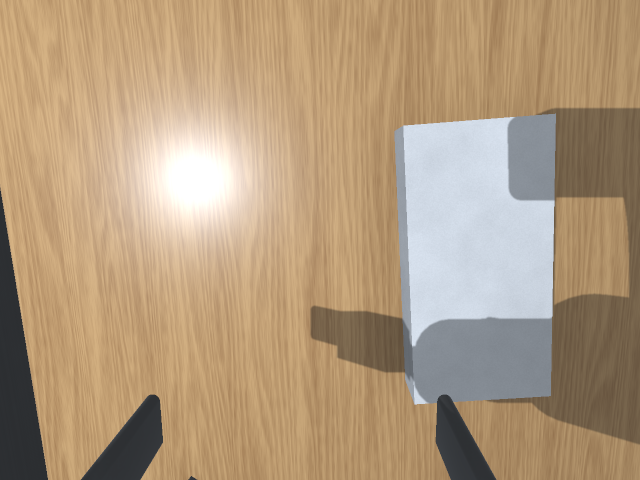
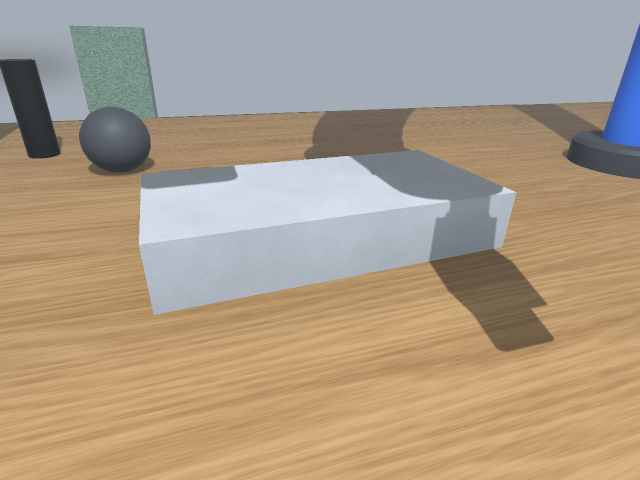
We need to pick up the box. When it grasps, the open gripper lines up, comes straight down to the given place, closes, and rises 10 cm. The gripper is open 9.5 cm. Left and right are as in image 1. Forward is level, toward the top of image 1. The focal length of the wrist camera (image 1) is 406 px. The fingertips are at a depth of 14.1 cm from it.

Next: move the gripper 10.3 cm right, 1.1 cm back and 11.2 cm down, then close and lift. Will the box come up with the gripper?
Yes.

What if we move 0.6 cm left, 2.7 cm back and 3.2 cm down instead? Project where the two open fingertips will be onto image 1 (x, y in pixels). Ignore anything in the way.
[182, 431] and [399, 432]

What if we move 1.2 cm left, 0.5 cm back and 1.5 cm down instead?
[146, 407] and [392, 407]
